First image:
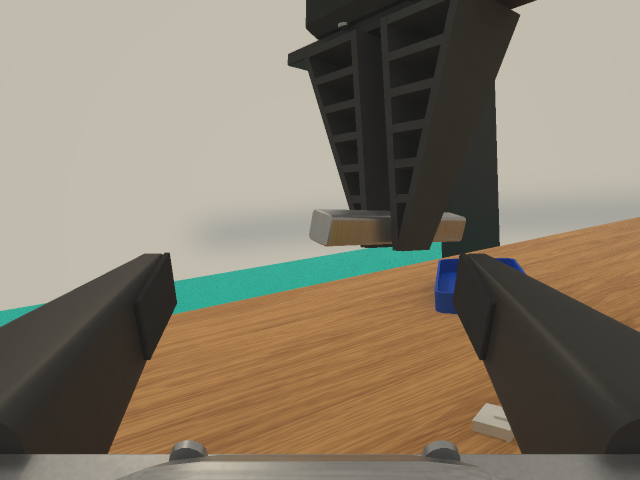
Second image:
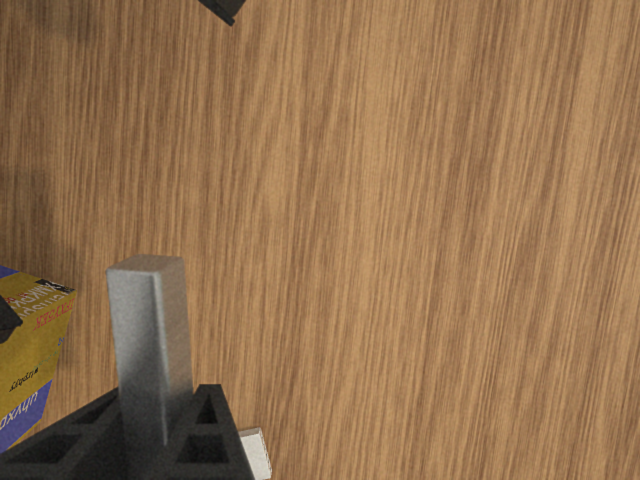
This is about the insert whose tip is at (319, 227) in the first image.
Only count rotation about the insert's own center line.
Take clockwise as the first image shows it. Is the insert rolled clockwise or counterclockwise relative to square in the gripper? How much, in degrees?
Clockwise, 14.0°

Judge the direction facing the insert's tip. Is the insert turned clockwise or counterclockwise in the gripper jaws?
Clockwise

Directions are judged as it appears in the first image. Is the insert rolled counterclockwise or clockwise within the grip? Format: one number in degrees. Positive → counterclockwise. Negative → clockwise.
-14.0

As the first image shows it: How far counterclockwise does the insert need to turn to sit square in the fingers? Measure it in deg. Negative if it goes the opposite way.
14.0
